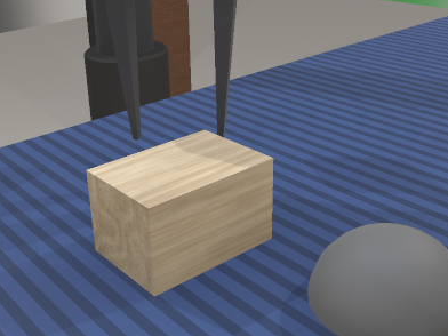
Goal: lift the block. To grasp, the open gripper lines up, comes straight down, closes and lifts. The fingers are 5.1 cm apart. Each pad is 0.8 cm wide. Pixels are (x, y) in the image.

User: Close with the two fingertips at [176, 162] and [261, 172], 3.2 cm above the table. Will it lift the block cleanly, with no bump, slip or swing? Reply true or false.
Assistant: false
